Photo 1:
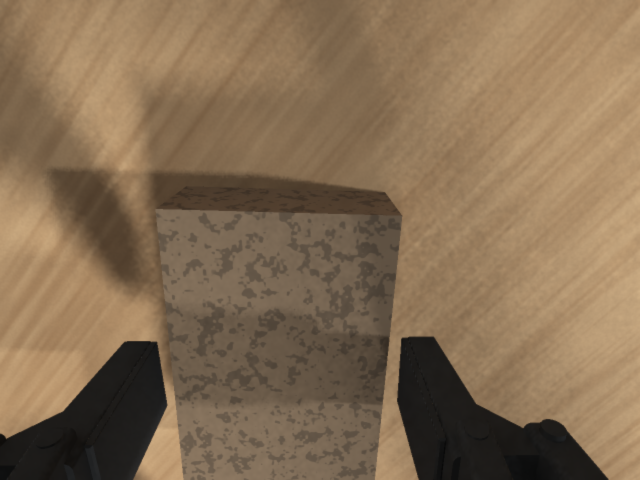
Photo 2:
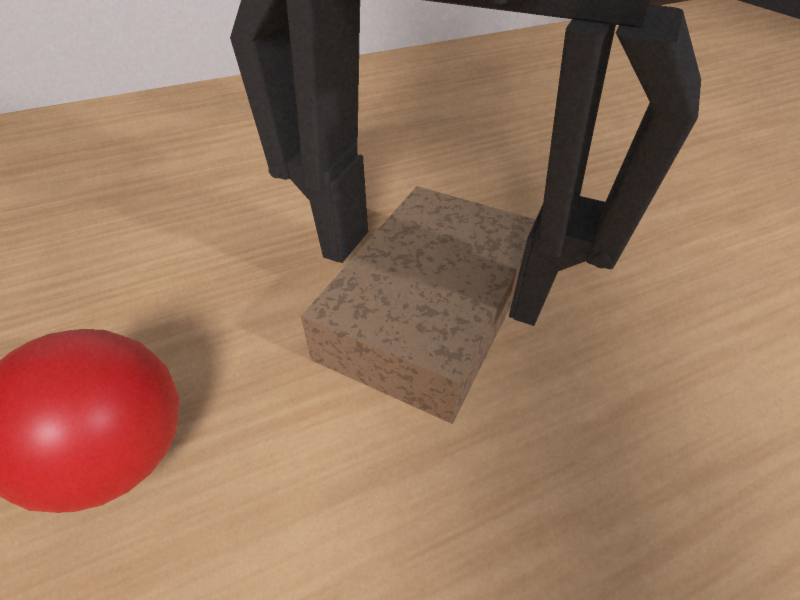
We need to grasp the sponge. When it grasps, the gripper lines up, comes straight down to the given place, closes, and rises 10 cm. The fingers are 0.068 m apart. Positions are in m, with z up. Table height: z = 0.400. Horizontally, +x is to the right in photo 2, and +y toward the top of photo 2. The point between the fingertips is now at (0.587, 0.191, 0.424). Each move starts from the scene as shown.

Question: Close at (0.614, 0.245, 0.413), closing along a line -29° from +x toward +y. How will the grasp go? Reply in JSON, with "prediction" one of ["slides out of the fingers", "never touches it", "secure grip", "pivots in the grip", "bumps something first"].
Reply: {"prediction": "slides out of the fingers"}

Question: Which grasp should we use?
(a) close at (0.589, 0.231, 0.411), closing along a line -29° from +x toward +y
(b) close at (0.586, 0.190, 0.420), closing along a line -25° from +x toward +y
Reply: (b)

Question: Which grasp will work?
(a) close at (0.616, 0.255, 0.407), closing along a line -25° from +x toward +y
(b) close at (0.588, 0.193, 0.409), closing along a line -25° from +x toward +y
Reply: (b)

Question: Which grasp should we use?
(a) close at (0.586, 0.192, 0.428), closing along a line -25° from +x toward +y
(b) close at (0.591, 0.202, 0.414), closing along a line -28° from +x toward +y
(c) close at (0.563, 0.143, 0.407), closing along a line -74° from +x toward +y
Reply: (b)

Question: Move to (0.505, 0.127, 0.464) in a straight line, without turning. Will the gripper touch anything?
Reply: No.

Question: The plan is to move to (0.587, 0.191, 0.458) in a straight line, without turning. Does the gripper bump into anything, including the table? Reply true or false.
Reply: false

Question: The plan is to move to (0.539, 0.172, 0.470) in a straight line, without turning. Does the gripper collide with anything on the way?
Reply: No
